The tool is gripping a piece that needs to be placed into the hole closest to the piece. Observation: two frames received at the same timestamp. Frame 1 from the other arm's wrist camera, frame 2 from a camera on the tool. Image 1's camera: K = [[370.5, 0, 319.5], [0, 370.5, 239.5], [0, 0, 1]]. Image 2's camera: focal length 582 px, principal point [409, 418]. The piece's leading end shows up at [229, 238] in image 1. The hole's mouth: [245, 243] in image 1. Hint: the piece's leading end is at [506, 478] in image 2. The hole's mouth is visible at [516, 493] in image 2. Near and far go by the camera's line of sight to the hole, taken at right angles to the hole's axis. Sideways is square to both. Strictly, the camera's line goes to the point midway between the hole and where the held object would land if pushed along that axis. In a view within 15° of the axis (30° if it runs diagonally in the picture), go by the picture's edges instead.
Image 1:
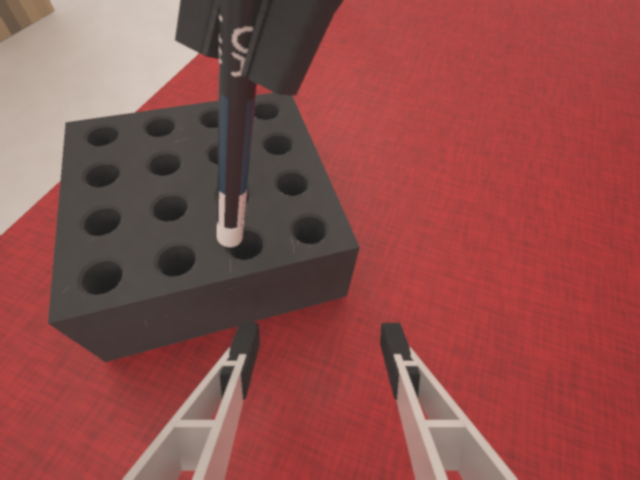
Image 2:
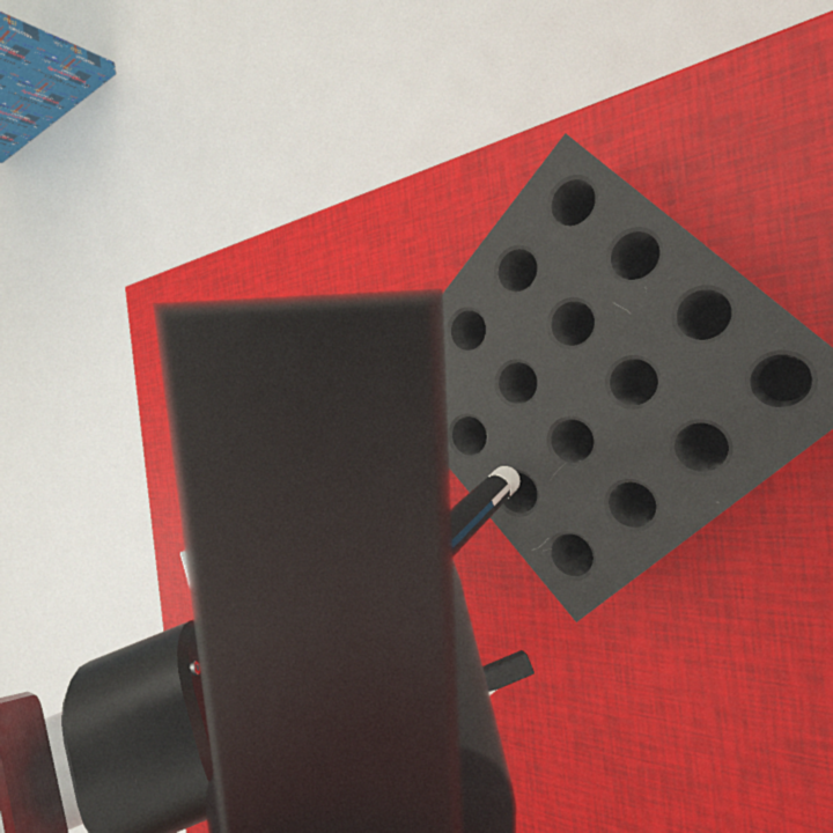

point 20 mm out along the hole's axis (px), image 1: [239, 214]
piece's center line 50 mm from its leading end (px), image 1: [234, 142]
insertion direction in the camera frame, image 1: [-0.05, 0.56, 0.83]
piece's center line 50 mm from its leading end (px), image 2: [456, 527]
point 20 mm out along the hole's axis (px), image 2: [492, 503]
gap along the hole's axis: 2.9 mm
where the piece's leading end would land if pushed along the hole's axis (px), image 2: [510, 477]
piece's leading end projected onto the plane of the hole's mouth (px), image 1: [230, 242]
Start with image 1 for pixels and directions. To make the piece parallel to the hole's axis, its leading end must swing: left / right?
right
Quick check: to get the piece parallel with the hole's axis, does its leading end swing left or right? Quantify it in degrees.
right, 10.4 deg
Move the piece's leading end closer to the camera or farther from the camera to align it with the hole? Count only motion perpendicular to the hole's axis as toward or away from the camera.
closer
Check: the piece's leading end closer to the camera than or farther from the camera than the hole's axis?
farther
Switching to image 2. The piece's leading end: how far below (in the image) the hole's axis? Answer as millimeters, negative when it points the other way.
-6.1
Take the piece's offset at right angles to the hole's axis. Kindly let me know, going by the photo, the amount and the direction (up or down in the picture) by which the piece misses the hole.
Up, 6.1 mm
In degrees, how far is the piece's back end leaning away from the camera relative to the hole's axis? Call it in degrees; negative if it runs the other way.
-4.2
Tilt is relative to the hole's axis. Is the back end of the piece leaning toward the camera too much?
Yes
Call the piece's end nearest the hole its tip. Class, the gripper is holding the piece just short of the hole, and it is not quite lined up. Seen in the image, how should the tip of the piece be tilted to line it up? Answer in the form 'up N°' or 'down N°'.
down 9.6°
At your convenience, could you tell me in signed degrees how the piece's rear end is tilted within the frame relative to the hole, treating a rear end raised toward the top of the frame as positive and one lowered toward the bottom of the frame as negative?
-9.6°
